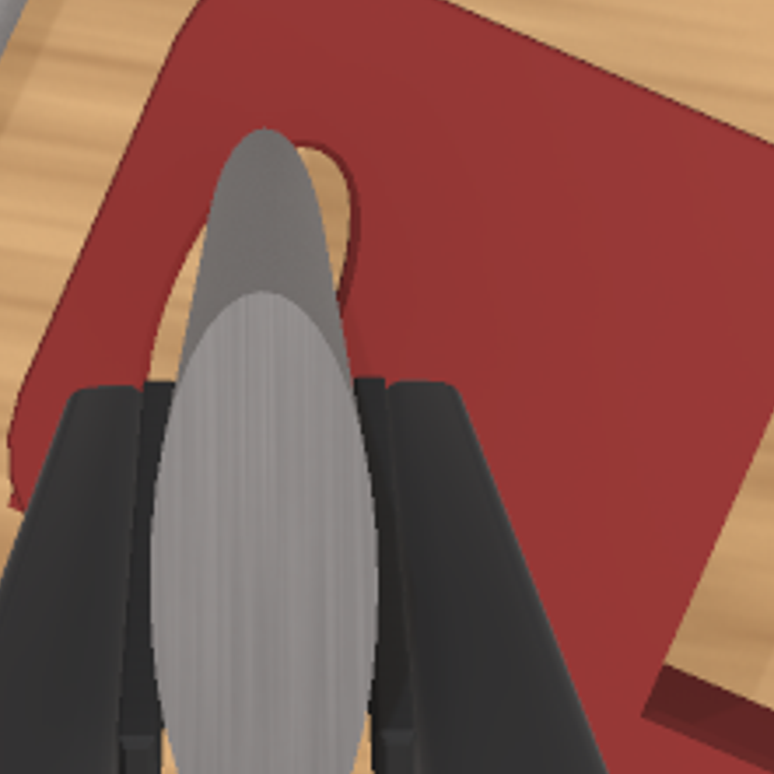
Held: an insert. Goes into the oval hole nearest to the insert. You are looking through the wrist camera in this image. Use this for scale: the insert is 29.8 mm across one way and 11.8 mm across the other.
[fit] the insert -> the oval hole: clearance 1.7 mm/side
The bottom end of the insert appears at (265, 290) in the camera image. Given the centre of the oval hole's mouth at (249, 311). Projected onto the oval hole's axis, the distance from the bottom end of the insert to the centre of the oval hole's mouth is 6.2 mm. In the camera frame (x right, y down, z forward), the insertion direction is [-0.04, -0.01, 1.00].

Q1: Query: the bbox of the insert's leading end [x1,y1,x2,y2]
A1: [202, 133, 328, 448]
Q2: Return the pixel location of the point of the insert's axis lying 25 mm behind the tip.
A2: (265, 335)
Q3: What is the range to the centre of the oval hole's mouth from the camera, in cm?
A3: 23.8 cm
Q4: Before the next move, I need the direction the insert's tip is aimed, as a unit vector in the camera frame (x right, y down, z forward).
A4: [-0.03, 0.06, 1.00]
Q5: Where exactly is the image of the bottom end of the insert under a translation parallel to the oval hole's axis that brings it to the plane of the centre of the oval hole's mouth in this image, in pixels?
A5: (265, 275)
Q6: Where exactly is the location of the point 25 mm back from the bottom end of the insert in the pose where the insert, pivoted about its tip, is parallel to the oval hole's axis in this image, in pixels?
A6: (266, 356)
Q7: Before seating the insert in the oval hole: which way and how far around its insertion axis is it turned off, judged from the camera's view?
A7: counterclockwise 24°
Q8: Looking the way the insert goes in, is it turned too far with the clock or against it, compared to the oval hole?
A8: Against it
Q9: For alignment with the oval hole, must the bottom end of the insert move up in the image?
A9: No
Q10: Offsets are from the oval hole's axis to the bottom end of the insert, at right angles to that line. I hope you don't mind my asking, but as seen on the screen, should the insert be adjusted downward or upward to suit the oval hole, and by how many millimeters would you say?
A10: Downward, 3.4 mm
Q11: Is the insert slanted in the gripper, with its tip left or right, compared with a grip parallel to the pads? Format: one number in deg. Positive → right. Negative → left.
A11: 0
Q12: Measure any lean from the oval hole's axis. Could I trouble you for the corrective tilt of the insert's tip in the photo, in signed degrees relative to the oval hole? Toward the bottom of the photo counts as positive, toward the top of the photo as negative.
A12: -4°
